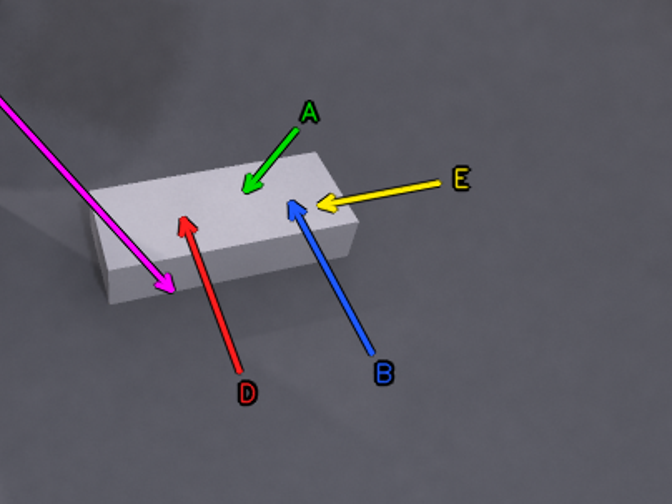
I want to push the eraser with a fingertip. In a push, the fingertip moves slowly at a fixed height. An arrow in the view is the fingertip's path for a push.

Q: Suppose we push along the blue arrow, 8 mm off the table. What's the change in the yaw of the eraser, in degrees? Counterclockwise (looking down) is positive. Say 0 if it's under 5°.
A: 35
